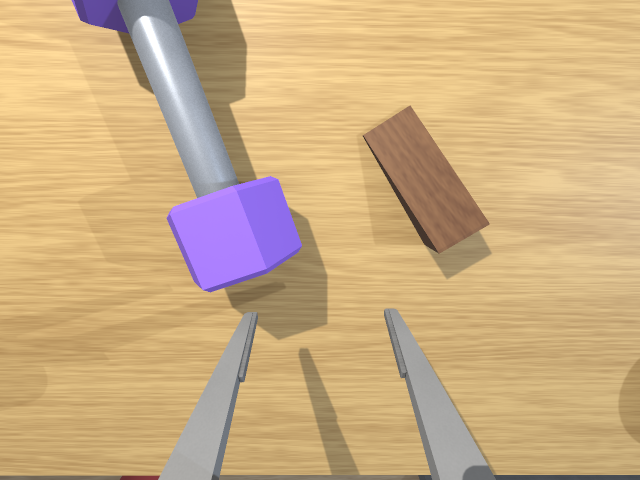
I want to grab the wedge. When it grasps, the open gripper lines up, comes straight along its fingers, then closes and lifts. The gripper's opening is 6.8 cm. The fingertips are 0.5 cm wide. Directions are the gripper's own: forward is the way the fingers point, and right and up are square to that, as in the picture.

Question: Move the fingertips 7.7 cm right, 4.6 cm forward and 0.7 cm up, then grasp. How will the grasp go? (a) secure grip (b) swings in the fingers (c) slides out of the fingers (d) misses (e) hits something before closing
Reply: d
